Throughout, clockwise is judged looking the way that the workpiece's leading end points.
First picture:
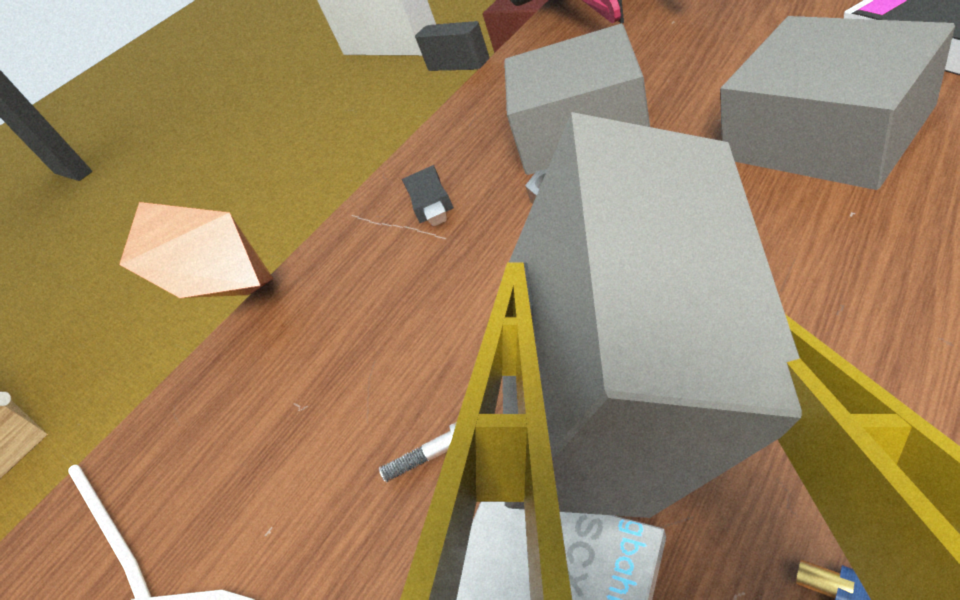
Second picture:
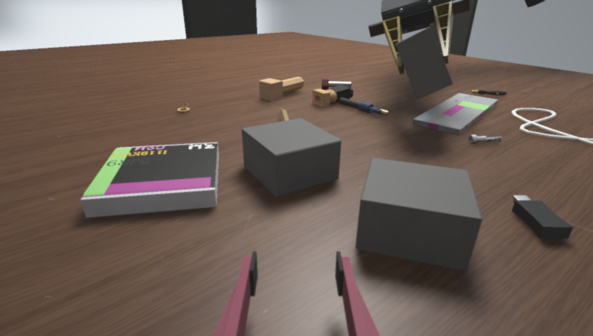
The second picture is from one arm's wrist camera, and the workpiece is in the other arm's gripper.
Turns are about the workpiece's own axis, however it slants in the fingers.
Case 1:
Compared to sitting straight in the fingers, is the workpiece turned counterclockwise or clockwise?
Clockwise
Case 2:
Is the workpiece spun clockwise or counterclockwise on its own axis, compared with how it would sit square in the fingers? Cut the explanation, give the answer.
Clockwise
